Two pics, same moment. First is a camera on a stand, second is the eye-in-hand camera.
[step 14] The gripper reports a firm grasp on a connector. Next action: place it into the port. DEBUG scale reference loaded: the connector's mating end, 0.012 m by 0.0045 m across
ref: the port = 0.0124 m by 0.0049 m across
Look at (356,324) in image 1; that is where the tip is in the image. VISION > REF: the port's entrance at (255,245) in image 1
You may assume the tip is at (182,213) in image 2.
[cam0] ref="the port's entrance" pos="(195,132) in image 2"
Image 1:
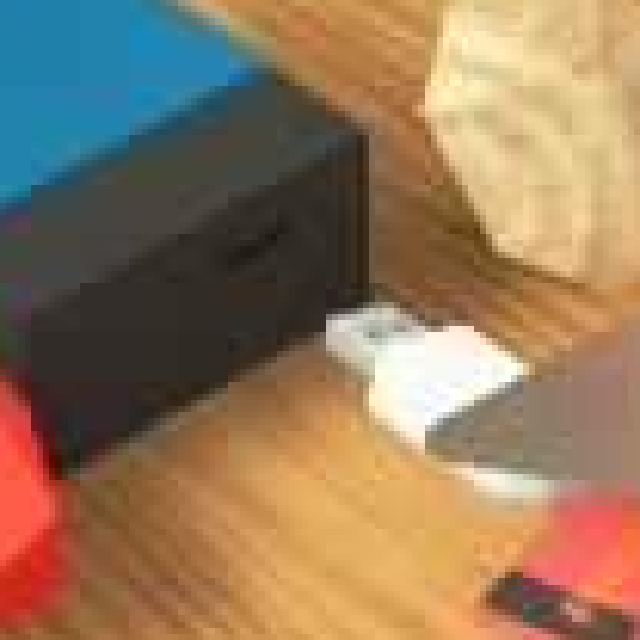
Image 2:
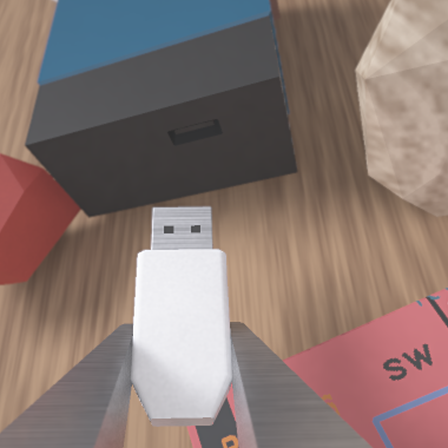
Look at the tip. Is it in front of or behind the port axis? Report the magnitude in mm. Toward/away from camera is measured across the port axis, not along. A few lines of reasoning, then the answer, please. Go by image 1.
Image 1: tip at (356,324), port at (255,245)
Image 2: tip at (182,213), port at (195,132)
Let g be the gap along the axis, d the offset away from image 1's camera, and s the offset downward in image 1
s ≈ 0.9 mm
In image 1 it looks 17.4 mm out along the axis: 0.79 g + 0.61 d = 17.4
In image 2 it looks -3.0 mm across the axis (right is positive): 0.83 d - 0.56 s = -3.0
Solving: g = 24.3 mm, d = -3.0 mm
So: In front, 3.0 mm
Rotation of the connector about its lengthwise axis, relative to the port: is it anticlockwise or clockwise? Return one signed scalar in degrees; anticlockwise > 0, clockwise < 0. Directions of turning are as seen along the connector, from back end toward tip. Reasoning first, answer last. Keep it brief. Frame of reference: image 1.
Across its tip, its midline runs from (353,338) to (360,309)
Matched to the port, that would run from (356,337) to (356,311)
So it's rolled about 18° clockwise
So: -18
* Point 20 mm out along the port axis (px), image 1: (350,311)
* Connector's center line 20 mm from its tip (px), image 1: (457,394)
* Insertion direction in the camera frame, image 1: [-0.63, -0.51, 0.59]
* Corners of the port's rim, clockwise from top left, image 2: (166,131), (217,118), (223,133), (174,146)
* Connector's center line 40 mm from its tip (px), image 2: (182,410)
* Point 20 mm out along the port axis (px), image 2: (196,199)
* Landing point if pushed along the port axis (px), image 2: (182,130)
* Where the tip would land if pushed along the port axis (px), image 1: (241,243)
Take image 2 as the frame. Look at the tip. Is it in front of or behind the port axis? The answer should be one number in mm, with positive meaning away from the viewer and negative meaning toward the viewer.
-0.8
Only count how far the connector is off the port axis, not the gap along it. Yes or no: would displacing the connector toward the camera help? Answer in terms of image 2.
No
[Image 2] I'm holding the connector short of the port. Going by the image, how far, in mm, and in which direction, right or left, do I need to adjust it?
3.0 mm, right
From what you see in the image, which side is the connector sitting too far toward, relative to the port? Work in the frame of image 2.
The left
